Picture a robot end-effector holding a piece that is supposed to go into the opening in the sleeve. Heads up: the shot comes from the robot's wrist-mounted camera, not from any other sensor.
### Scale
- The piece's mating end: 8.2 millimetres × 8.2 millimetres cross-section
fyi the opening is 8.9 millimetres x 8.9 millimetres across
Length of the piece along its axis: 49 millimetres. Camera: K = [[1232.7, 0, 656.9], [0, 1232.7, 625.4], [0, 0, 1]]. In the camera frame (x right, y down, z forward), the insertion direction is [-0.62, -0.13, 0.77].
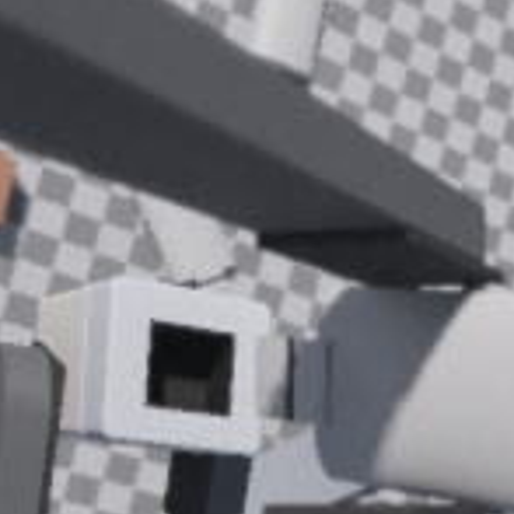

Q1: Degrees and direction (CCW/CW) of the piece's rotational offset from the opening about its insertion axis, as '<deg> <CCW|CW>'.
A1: 5.2 CCW

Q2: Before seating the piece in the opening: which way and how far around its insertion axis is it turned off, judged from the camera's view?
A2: counterclockwise 5.2°

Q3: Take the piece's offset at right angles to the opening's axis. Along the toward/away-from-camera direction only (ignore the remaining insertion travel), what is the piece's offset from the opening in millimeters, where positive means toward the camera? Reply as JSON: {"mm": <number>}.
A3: {"mm": -5}

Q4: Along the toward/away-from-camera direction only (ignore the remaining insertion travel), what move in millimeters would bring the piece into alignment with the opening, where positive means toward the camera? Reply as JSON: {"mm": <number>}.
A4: {"mm": 5}

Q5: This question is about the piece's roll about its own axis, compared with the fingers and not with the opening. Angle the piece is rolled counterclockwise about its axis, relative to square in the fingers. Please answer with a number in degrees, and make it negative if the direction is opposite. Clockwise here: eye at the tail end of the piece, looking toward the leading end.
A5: 1.4

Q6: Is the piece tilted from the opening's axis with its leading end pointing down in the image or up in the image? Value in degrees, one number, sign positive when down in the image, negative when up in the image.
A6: -6.4

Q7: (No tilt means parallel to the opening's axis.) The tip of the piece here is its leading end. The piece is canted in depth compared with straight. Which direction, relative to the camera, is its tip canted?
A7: Toward the camera
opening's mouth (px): (191, 369)
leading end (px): (287, 377)
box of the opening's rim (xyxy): [146, 321, 234, 415]
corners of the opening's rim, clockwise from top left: (152, 321), (234, 335), (228, 415), (146, 404)
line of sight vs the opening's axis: 18.3°
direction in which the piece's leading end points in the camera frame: [-0.80, -0.19, 0.57]
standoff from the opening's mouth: 14 mm
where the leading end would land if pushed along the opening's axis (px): (239, 380)
